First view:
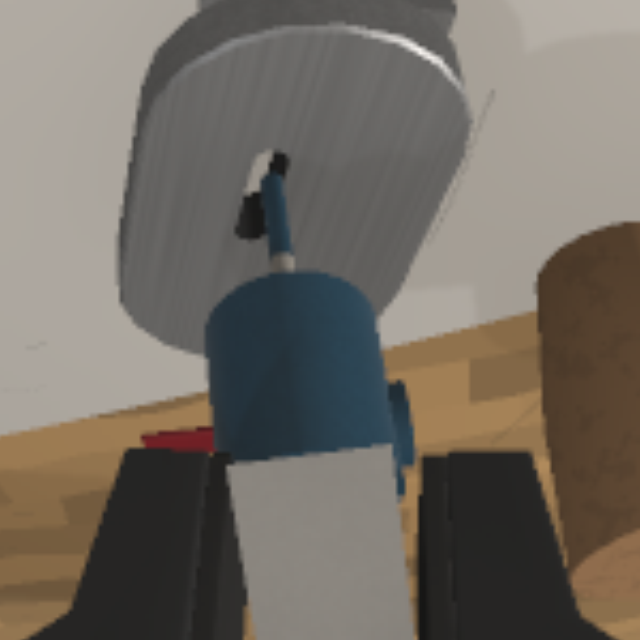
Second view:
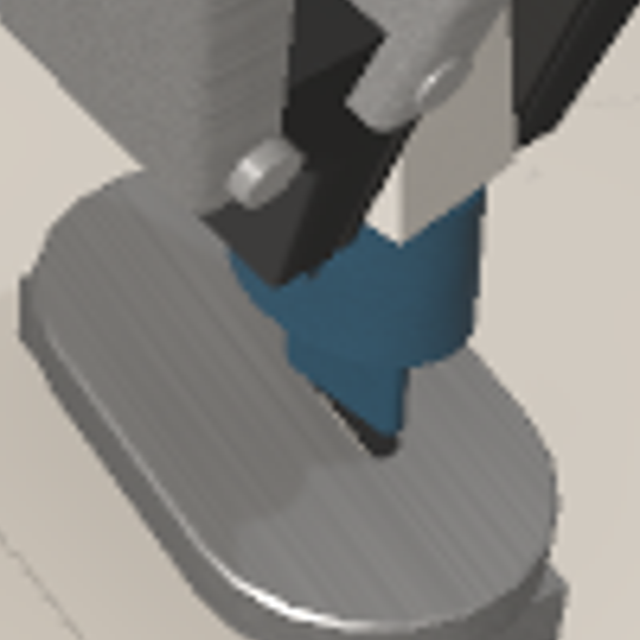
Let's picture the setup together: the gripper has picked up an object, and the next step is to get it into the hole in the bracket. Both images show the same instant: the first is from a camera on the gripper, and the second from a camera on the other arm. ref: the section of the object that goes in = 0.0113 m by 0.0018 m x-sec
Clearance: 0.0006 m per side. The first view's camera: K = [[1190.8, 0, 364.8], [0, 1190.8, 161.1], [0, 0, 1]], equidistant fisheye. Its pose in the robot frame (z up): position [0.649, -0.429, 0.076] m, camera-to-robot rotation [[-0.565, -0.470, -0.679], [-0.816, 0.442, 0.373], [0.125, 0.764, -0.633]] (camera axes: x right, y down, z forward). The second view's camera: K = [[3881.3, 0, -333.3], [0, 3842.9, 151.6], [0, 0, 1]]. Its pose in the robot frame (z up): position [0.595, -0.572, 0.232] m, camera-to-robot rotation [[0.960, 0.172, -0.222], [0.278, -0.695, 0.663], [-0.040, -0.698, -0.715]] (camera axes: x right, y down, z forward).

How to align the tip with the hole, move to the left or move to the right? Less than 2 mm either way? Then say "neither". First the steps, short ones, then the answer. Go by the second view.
Tip at [344, 393], hole at [345, 398]
Gap along the axis ≈ 2.0 mm
Pushed straight in, it lands at [342, 411]
Its miss has a component of 1.6 px to the left
Scale that way ≈ 13.83 px/mm
Offset = 1.6 / 13.83 = 0.1 mm
Answer: neither
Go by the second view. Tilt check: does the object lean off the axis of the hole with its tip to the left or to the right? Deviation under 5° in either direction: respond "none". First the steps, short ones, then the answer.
Tip at [344, 393]
10 mm back along its center line: [348, 300]
If it were straight, that would be at [356, 302]
The difference has a component of 7.9 px to the left
At about 14.27 px/mm, that's 7.9 / 14.27 = 0.6 mm
Its tail end leans asin(0.6 / 10) = 3° that way, so its tip points to the right
Answer: none
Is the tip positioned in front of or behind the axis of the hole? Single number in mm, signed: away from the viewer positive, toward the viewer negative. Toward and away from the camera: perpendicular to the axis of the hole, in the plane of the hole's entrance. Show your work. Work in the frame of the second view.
The second view: tip at [344, 393], hole at [345, 398]
The first view: tip at [274, 209], hole at [261, 197]
Let g be the gap along the axis, d the offset away from the second view's camera, and s the offset to the right in the second view
s ≈ -0.1 mm
In the second view it looks 0.4 mm out along the axis: 0.66 g + 0.75 d = 0.4
In the first view it looks 1.0 mm across the axis (right is positive): -0.78 d - 0.63 s = 1.0
Solving: g = 2.0 mm, d = -1.2 mm
Answer: -1.2
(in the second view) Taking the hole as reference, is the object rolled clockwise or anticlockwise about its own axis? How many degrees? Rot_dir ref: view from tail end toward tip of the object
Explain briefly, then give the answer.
Across its tip, its midline runs from [292, 355] to [397, 432]
Matched to the hole, that would run from [307, 348] to [383, 440]
So it's rolled about 15° anticlockwise
Answer: anticlockwise, 15°
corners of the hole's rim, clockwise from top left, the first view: [257, 150], [292, 153], [265, 240], [232, 238]
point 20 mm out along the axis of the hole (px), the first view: [280, 400]
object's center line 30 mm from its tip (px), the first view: [319, 545]
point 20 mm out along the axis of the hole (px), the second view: [369, 214]
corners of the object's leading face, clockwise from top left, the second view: [284, 361], [301, 349], [406, 425], [389, 438]
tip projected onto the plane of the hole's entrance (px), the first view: [272, 191]
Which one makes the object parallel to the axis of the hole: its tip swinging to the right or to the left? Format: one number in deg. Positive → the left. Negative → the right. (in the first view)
-1
